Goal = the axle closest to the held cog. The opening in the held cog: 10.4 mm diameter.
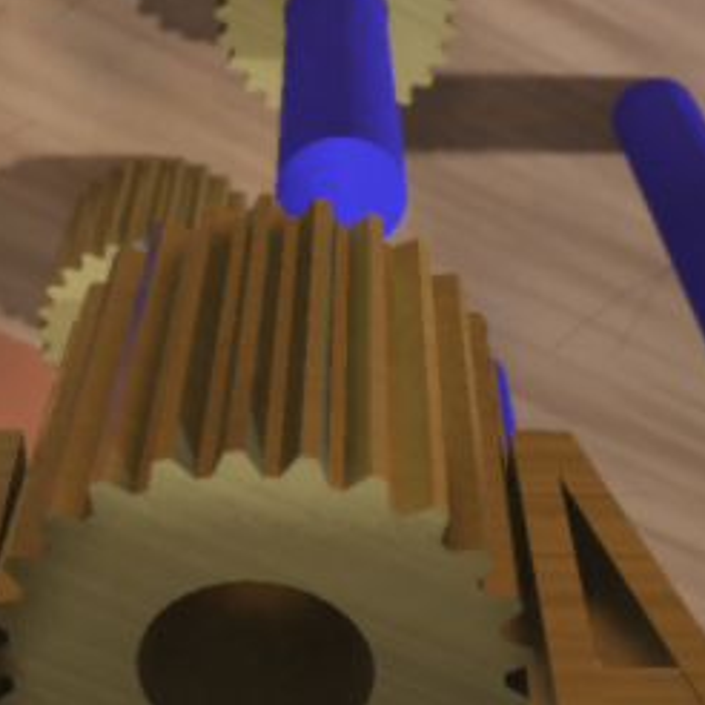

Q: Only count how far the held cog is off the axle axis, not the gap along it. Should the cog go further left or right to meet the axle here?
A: right
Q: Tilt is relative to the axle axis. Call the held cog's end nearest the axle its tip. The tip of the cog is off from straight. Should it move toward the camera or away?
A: away
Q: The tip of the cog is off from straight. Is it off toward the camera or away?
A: toward
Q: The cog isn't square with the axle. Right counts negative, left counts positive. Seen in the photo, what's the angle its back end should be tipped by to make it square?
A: -2°
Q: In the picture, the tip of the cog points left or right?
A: right
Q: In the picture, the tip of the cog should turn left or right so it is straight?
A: left
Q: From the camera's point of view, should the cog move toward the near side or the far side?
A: Toward the far side.
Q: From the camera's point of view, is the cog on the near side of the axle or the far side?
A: The near side.
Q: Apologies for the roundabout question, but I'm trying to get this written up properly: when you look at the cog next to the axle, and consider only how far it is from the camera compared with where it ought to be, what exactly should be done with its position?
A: Move it farther from the camera
